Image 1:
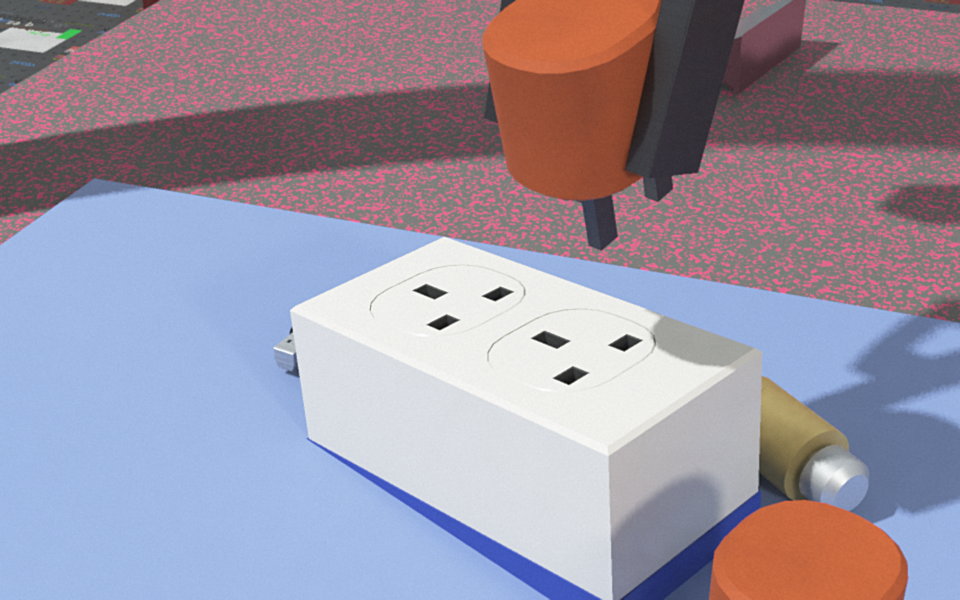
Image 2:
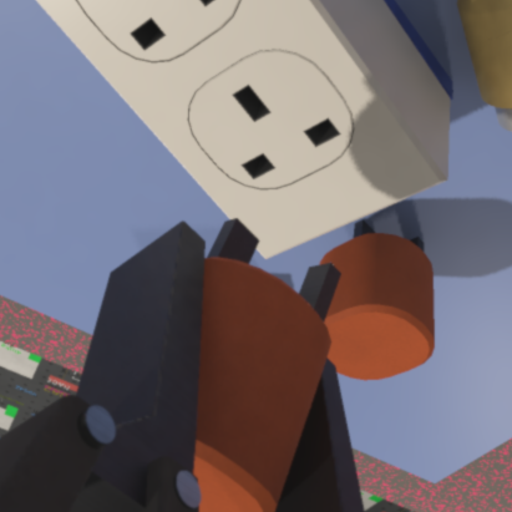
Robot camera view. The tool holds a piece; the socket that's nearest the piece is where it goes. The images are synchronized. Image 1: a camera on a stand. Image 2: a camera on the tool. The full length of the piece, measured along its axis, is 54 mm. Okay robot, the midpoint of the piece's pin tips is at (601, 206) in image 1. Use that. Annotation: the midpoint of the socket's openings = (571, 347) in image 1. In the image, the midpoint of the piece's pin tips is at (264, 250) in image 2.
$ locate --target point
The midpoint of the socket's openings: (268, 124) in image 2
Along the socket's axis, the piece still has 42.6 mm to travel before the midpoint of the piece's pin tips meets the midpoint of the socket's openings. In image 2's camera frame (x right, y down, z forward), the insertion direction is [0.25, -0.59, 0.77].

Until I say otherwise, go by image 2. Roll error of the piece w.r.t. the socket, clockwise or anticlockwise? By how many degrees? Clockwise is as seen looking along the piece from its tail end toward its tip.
0°
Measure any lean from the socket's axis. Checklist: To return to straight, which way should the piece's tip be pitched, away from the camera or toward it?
The tip should be pitched 14° away from the camera.
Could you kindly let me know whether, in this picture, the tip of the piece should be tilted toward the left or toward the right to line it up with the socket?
The tip should be tilted toward the left.
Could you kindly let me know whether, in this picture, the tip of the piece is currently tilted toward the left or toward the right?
The tip is tilted toward the right.
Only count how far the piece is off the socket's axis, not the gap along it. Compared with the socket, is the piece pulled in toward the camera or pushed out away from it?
Pushed out
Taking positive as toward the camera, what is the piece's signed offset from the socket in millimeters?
-4.1 mm
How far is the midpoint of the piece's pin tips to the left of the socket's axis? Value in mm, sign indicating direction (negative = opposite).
-9.5
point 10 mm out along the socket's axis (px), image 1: (570, 314)
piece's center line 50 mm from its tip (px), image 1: (575, 29)
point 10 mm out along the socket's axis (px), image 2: (260, 144)
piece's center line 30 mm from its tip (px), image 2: (213, 364)
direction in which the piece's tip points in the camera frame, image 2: [0.37, -0.72, 0.58]
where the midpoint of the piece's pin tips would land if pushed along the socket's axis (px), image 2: (297, 148)
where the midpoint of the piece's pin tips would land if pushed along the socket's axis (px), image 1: (606, 356)
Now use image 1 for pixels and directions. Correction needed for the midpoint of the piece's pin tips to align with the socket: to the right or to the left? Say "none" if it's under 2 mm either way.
left
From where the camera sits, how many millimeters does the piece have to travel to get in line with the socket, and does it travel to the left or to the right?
9.1 mm, to the left
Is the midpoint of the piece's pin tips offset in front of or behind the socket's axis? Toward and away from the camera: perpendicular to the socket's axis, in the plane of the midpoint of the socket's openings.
in front
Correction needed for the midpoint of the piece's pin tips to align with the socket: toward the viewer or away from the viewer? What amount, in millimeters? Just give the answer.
away, 5.0 mm
